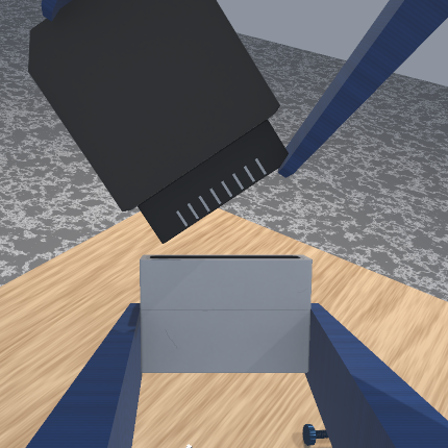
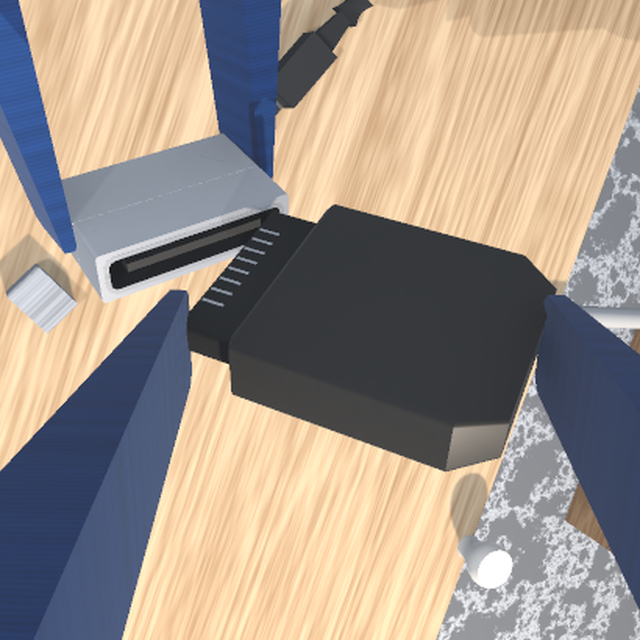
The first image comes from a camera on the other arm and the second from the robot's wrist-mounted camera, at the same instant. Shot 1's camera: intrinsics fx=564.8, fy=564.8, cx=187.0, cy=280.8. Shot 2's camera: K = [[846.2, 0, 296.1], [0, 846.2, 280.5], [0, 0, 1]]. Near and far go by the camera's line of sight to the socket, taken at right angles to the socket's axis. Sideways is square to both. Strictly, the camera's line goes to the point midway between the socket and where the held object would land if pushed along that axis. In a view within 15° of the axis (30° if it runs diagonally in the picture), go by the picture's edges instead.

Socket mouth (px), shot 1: [224, 257]
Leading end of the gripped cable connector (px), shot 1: [226, 201]
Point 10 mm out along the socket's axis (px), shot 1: [225, 209]
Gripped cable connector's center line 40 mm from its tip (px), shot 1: [115, 29]
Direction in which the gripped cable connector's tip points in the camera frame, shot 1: [0.55, 0.82, 0.13]
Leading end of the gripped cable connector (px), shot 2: [230, 274]
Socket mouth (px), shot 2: [198, 247]
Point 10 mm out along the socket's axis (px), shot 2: [226, 279]
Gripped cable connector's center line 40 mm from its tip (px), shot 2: [477, 352]
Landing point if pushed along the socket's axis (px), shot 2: [197, 236]
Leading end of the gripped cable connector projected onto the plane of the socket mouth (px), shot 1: [225, 258]

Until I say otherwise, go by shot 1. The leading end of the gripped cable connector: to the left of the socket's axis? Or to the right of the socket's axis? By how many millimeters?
0 mm

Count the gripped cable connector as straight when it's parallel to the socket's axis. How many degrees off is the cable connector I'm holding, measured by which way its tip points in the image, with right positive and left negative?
33°

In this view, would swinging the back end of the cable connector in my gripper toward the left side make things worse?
Yes

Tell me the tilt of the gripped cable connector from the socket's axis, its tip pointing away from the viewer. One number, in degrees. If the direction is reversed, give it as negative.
+3

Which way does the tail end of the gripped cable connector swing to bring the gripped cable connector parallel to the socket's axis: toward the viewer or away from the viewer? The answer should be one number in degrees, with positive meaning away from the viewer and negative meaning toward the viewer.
+3

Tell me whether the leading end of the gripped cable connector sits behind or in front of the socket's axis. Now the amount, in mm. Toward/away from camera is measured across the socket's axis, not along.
In front, 2 mm

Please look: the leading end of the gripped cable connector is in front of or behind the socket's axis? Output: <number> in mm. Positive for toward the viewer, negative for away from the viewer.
+2

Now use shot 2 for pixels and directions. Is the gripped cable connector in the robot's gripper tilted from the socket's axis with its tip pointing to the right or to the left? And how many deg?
Left, 29°

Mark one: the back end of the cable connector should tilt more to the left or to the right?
left
